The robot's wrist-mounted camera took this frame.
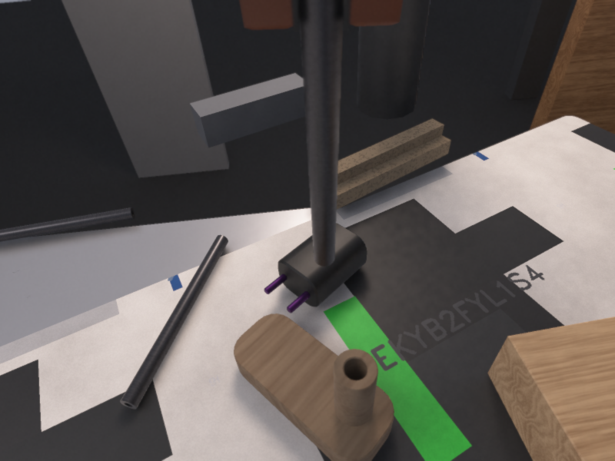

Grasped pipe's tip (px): (324, 256)
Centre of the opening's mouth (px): (355, 368)
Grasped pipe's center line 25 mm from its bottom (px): (323, 223)
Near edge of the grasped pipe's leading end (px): (324, 266)
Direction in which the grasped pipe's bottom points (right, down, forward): [0.04, 0.53, 0.85]
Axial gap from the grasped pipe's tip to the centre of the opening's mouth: 24.9 mm
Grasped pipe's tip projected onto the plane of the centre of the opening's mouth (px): (325, 293)
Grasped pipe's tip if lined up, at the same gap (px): (357, 334)
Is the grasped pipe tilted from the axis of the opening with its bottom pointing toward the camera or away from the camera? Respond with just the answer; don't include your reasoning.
Away
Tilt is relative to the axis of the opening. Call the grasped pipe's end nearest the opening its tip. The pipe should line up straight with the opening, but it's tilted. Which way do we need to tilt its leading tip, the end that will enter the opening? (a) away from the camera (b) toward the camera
b
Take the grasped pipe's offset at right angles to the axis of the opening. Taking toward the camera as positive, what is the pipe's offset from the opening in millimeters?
-35.5 mm
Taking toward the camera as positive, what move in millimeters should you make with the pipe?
35.5 mm
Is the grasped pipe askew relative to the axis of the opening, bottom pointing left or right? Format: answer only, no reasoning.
Left
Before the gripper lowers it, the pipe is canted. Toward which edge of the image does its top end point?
Right
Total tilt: 13.6°
